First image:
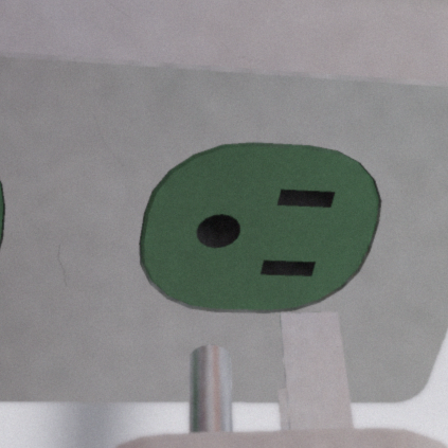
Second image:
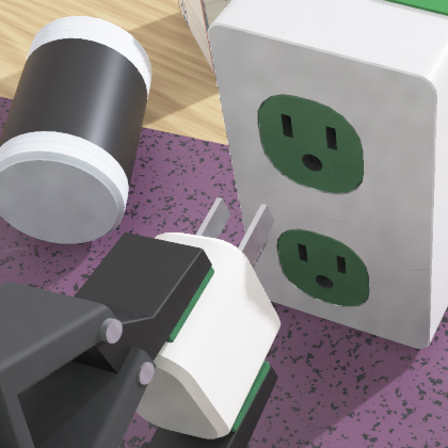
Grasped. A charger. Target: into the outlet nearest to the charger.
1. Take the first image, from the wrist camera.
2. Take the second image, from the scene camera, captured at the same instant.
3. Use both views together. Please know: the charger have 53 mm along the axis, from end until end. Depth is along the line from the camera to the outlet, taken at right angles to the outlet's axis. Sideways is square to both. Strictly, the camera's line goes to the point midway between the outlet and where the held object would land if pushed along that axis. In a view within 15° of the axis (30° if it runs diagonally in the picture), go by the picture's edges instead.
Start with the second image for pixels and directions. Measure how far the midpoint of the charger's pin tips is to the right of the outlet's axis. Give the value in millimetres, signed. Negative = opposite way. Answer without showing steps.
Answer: -1.5

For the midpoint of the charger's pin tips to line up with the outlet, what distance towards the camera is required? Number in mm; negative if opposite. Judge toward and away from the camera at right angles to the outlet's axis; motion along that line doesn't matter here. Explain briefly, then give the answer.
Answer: The second image: leading end at (253,221), outlet at (310,146)
The first image: leading end at (261,354), outlet at (260,232)
Let g be the gap along the axis, d the offset away from the second image's camera, and s the offset to the right in the second image
s ≈ -1.5 mm
In the second image it looks 23.9 mm out along the axis: 0.77 g + 0.64 d = 23.9
In the first image it looks 13.3 mm out along the axis: 0.68 g - 0.55 d + 0.49 s = 13.3
Solving: g = 25.8 mm, d = 6.3 mm
=> +6.3

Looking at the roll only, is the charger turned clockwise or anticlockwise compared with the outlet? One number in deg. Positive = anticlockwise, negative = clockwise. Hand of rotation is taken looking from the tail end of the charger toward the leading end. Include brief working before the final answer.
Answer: Across its leading end, its midline runs from (228,217) to (277,225)
Matched to the outlet, that would run from (227,214) to (278,228)
So it's rolled about 10° anticlockwise
=> +10

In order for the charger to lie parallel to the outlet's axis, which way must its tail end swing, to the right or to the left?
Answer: Left

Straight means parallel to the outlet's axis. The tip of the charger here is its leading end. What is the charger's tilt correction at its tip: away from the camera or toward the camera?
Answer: The tip needs 4° away from the camera.

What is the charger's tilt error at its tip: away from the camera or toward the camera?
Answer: The tip is off by 4° toward the camera.
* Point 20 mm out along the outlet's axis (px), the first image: (286,343)
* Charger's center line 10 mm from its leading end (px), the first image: (266,428)
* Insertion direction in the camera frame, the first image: [-0.14, -0.54, 0.83]
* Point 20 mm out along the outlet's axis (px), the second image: (276,197)
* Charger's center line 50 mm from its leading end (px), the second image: (163,388)
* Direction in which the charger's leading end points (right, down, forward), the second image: [0.32, -0.79, 0.52]
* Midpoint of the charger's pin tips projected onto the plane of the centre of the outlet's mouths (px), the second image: (297,155)
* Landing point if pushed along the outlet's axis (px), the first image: (230,207)

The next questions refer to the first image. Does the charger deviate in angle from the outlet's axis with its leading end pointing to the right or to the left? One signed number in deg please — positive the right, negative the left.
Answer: +6

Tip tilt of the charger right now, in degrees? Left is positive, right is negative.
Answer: -6°

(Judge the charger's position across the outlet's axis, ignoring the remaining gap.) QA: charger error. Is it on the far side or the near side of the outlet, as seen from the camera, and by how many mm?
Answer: Near side, 5.7 mm

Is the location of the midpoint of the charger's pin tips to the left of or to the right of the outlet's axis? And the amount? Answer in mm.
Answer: Left, 3.2 mm

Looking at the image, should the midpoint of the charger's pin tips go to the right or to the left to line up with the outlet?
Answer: Right
